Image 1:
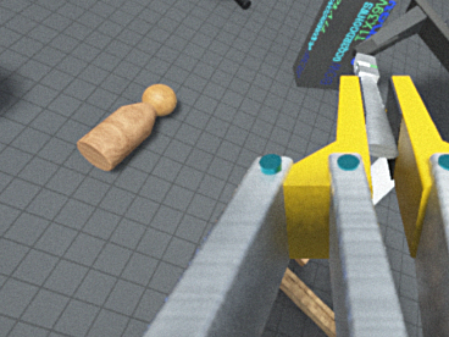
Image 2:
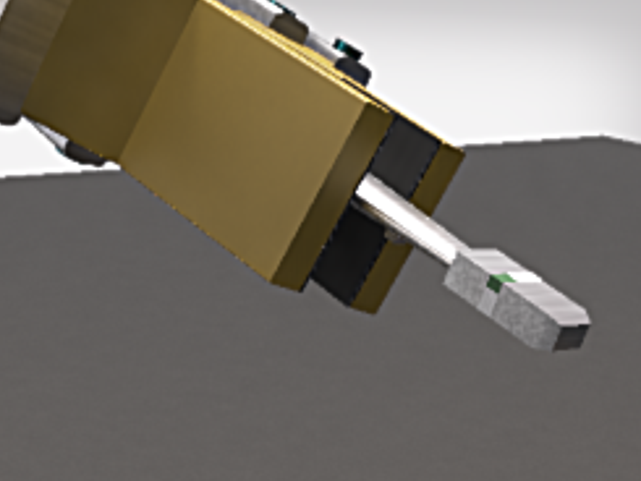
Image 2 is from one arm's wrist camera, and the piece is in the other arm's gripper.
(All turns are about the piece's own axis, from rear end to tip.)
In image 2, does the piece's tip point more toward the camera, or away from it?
Toward
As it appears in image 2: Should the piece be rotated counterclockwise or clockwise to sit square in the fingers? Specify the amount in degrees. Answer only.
Clockwise, 15.1°
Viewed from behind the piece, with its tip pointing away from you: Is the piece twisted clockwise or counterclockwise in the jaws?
Clockwise
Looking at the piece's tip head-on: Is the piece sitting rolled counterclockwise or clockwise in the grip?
Counterclockwise
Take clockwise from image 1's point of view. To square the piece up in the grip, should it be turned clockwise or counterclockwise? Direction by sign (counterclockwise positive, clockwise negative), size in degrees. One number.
15.1
